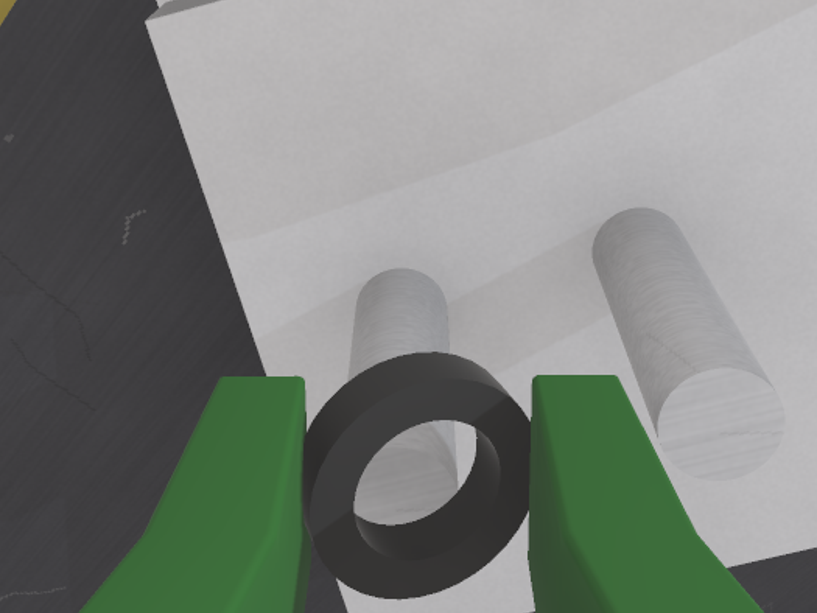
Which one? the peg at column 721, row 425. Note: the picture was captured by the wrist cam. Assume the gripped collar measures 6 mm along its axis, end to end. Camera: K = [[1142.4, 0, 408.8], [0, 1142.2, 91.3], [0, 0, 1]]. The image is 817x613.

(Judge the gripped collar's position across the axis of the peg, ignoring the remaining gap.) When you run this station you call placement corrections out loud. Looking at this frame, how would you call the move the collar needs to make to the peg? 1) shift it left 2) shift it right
2

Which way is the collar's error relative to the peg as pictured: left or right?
Left

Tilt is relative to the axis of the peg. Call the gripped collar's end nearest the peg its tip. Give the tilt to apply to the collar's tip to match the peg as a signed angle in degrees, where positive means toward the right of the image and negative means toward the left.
+20°

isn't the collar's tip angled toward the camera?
yes

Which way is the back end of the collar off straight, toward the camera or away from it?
Away from the camera, by 5°.

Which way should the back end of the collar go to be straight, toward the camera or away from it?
Toward the camera, by 5°.
